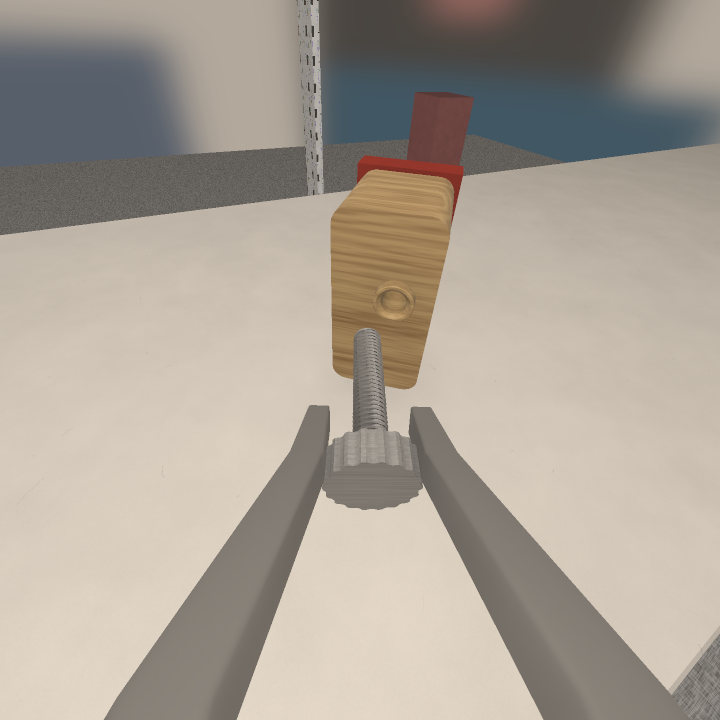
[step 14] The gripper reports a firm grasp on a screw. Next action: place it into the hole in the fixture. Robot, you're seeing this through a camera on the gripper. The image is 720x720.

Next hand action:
Swing the screw's rear end 13 degrees left and 3 degrees away from the camera, pivoting on its tip. Move the screw 6.6 mm right and 4.8 mm towards the camera. Then push it straight in.

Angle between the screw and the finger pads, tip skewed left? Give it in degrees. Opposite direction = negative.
0
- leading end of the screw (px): (367, 337)
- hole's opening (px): (392, 305)
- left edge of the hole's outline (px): (380, 300)
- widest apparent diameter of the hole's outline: 27 px
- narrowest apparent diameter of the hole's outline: 22 px
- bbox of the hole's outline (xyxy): [379, 293, 406, 316]
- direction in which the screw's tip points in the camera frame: [-0.01, -0.67, 0.74]
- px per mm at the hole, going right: 2.1
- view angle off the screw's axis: 39 degrees
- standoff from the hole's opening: 22.7 mm
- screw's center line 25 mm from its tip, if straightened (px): (352, 378)
